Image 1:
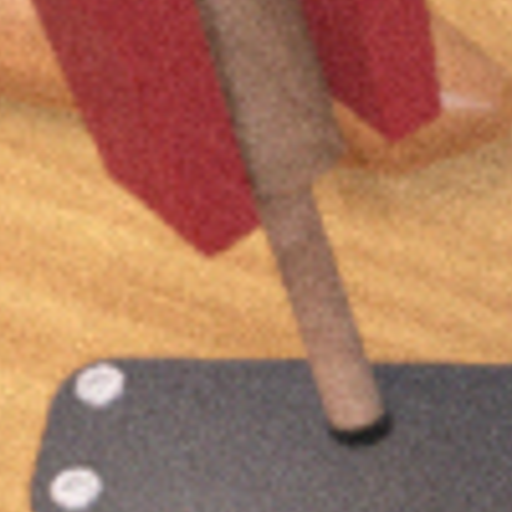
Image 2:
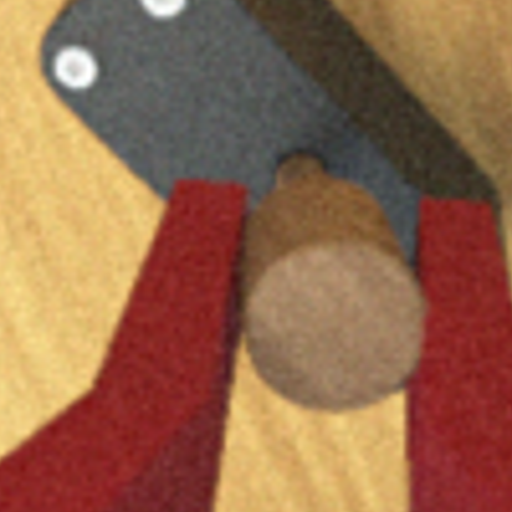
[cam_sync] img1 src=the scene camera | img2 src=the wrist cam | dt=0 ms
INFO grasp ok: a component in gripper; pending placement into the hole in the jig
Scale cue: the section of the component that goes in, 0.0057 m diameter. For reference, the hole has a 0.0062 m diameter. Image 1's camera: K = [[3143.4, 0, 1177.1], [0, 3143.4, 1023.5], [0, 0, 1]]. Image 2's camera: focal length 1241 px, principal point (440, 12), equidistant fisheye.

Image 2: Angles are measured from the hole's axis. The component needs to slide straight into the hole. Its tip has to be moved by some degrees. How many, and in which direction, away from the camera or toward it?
18 degrees, toward the camera.
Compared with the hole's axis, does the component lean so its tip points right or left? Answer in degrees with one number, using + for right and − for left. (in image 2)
-5
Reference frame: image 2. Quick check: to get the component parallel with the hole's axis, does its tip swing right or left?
Right
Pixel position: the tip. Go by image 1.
(357, 415)
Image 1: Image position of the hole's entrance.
(360, 422)
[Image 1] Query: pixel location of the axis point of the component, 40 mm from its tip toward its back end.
(233, 50)
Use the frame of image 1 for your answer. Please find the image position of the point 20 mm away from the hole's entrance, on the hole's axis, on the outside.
(321, 283)
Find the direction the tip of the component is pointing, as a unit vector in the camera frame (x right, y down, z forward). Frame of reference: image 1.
[0.12, 0.73, 0.67]
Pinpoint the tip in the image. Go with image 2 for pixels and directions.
(300, 178)
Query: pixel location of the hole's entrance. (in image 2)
(301, 175)
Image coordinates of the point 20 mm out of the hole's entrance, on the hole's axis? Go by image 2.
(289, 275)
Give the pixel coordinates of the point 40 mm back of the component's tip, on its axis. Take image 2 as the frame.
(327, 291)
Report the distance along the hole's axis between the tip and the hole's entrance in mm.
1.0 mm
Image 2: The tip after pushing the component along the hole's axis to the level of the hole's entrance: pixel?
(301, 173)
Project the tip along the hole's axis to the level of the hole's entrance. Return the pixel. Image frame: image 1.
(359, 421)
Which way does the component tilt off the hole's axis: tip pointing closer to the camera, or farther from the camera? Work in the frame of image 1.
Closer
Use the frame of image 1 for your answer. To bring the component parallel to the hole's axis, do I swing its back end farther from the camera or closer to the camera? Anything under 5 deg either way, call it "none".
Closer
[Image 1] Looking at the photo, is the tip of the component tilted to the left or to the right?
To the right.
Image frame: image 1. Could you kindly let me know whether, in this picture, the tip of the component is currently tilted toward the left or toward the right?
The tip is tilted toward the right.
